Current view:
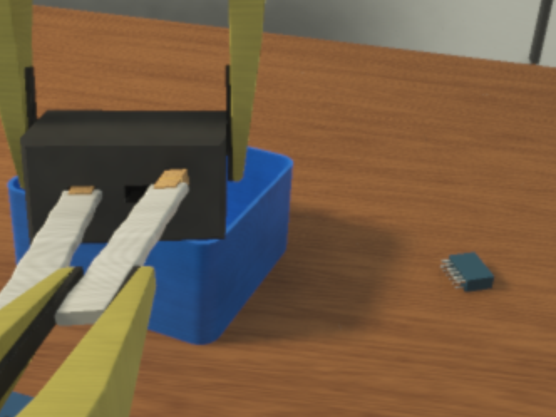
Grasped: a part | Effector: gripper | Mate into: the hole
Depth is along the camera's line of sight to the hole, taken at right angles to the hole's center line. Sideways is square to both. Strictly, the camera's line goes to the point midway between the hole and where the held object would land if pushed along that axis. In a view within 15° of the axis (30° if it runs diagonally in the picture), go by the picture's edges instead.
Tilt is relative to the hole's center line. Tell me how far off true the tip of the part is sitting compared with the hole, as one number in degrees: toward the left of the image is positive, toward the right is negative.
-9°
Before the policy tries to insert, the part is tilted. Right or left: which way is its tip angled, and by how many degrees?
Right, 9 degrees
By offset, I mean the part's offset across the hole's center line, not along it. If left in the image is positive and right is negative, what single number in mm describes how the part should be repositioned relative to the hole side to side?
+9 mm
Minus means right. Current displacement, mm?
-9 mm
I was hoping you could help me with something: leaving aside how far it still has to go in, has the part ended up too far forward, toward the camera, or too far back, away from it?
forward
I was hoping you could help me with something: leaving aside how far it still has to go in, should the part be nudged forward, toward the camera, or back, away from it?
back
